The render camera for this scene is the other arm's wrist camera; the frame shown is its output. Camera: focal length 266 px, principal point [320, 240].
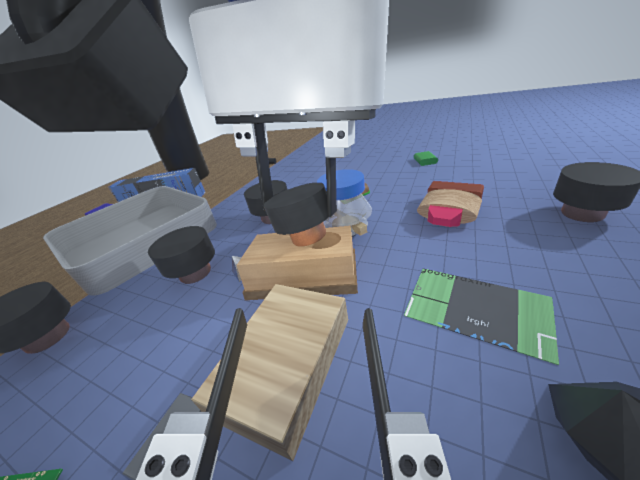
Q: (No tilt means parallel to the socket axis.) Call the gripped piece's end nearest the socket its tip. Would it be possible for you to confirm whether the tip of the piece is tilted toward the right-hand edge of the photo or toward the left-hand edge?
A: It is tilted toward the right-hand edge.
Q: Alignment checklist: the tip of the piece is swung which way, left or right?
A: right
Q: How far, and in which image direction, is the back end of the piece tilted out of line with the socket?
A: 9° to the left
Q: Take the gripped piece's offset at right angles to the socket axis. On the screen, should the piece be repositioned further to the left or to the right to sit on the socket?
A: It should be repositioned further to the right.
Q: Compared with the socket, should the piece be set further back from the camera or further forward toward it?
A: Further forward
